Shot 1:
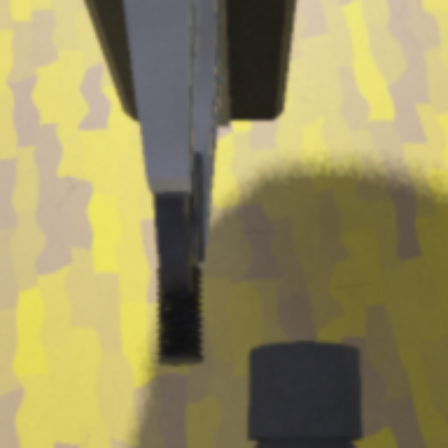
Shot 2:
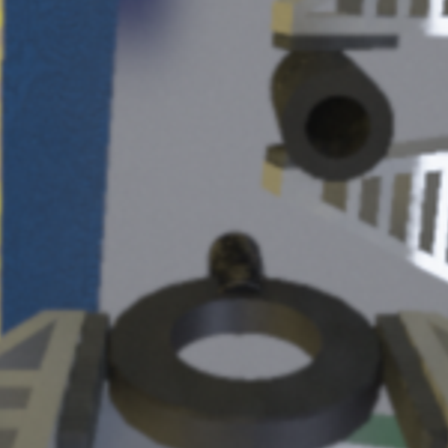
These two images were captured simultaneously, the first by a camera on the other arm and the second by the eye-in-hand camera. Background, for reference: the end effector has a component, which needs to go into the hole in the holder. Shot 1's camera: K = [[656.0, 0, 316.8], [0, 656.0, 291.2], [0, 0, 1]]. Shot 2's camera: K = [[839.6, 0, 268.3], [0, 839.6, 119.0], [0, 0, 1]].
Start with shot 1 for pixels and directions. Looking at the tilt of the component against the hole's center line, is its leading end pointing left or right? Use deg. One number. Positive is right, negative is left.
3

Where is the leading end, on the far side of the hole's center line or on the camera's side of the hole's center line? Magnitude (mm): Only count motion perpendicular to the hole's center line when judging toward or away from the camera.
11 mm to the far side

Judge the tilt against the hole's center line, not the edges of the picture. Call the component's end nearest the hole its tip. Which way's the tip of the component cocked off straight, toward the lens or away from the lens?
Away

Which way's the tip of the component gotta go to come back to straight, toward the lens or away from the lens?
Toward

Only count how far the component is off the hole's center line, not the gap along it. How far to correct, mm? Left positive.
-15 mm

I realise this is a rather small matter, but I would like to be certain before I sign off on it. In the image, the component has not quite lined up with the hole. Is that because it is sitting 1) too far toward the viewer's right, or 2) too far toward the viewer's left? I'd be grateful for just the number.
2
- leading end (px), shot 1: (180, 362)
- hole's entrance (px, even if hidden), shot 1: (304, 352)
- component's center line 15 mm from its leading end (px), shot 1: (179, 248)
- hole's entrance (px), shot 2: (337, 127)
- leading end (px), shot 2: (234, 254)
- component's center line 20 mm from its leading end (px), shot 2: (245, 353)
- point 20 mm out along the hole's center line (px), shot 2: (369, 180)
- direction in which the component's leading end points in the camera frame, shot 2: [-0.09, -0.27, 0.96]
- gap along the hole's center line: 0 mm
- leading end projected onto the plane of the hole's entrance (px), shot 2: (234, 253)
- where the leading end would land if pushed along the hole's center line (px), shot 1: (180, 366)
